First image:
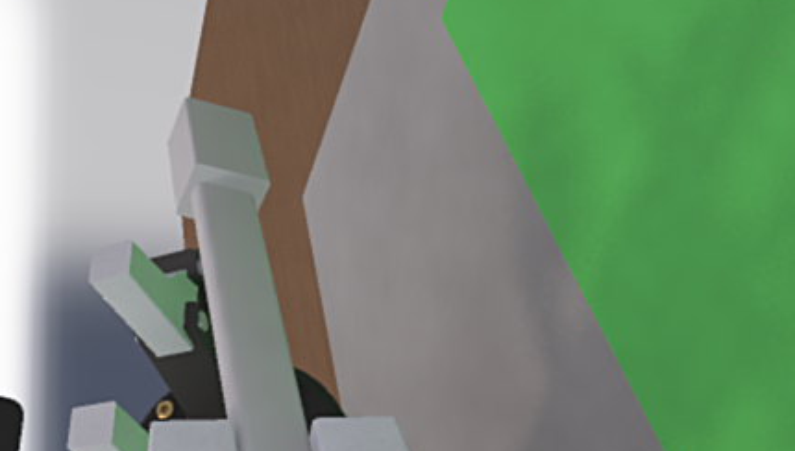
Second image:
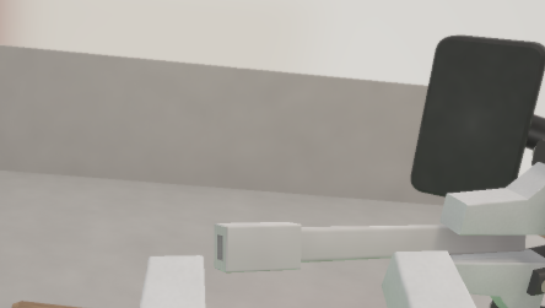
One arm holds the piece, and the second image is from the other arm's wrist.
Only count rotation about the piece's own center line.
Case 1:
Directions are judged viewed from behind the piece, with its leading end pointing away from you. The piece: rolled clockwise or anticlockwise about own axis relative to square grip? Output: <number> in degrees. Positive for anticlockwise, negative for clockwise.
-17
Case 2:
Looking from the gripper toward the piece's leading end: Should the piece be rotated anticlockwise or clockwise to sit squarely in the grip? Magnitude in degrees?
17° anticlockwise
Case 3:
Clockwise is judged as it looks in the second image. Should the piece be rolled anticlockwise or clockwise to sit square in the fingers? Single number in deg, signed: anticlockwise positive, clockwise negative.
-17
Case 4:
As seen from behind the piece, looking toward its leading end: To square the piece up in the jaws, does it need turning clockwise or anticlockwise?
anticlockwise
